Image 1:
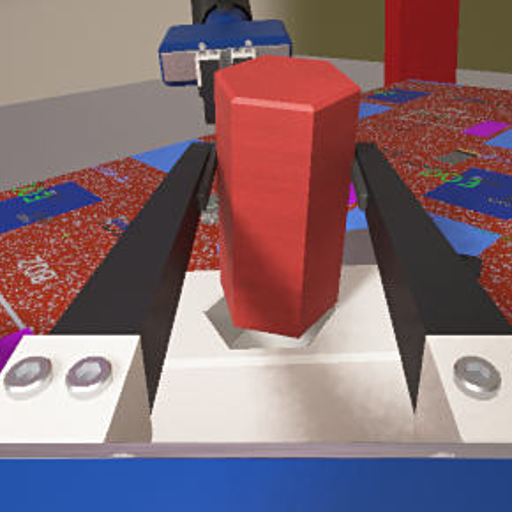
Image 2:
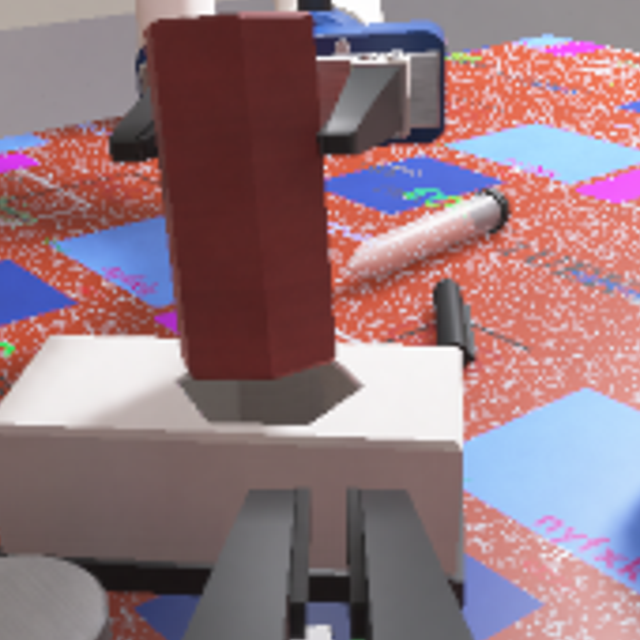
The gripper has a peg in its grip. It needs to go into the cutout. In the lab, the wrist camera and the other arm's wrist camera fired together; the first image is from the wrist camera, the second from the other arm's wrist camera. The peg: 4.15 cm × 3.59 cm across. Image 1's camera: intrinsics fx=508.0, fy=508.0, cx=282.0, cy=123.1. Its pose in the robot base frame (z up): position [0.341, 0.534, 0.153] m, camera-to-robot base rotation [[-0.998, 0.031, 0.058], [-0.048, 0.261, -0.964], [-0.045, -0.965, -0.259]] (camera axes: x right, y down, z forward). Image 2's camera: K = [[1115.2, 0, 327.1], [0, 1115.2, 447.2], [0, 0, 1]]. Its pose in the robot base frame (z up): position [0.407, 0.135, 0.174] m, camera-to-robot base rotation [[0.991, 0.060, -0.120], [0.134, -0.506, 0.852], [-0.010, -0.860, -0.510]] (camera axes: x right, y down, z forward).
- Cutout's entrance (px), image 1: [270, 307]
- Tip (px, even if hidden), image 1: [277, 293]
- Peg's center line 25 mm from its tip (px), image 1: [279, 236]
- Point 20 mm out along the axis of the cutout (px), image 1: [267, 255]
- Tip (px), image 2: [257, 361]
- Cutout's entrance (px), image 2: [268, 383]
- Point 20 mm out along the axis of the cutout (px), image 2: [265, 309]
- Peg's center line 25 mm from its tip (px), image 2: [248, 261]
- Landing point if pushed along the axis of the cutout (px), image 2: [258, 381]
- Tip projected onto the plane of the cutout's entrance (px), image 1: [278, 307]
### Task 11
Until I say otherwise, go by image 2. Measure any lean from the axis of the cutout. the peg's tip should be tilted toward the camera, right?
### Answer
no
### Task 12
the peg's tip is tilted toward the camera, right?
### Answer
yes
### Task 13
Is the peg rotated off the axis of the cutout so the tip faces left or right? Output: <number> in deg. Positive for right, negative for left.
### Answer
+3
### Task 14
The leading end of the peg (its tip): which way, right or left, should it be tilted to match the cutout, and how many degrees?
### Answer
Left, 3°
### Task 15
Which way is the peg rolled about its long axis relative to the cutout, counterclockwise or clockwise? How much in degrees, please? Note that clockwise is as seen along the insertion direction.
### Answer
11° clockwise
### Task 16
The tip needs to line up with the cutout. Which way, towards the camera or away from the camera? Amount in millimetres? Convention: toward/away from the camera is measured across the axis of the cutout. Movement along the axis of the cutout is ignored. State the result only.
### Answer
1.0 mm towards
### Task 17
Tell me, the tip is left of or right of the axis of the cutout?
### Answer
Left
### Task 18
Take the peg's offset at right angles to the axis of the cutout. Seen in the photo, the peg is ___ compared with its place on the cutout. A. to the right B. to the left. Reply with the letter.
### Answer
B
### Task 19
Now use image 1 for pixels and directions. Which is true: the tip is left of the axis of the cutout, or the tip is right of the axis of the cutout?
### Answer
Right
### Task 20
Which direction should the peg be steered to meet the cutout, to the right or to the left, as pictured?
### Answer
It should be steered to the left.
